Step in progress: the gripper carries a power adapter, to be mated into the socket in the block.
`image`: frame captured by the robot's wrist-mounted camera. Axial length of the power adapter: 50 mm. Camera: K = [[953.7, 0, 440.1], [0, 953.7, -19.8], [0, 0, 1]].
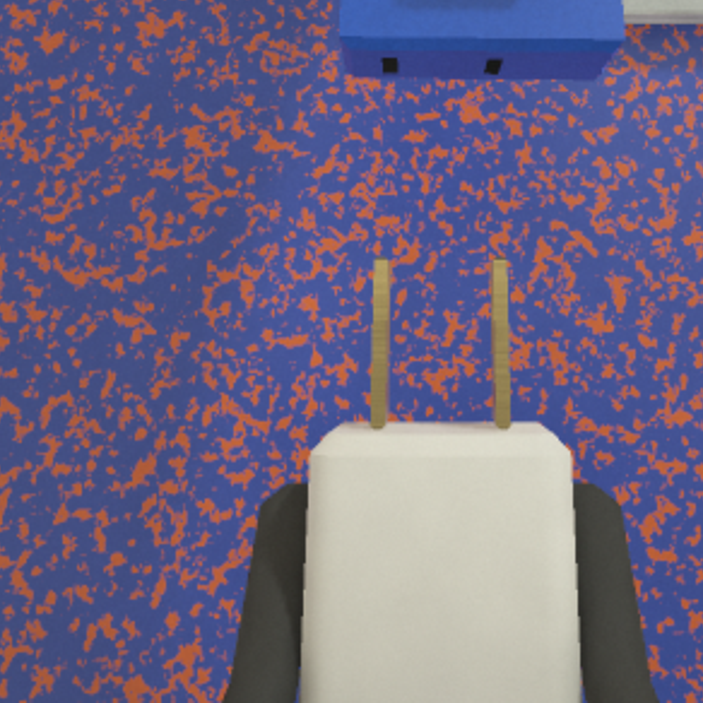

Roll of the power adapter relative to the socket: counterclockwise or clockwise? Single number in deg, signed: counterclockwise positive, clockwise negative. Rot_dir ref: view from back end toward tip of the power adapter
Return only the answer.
+2

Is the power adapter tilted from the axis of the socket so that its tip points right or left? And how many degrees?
0°

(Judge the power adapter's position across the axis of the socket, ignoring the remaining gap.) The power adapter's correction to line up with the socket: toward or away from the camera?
Away

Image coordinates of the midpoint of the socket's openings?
[441, 66]

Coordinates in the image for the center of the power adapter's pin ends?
[440, 258]

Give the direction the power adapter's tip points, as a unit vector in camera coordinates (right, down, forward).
[0.00, -0.93, 0.37]

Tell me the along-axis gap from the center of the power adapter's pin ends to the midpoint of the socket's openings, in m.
0.0233 m

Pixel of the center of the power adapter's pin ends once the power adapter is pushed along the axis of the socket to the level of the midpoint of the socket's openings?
[440, 56]

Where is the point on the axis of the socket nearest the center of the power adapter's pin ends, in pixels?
[441, 262]

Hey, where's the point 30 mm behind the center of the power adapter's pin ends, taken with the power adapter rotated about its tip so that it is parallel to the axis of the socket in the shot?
[440, 574]
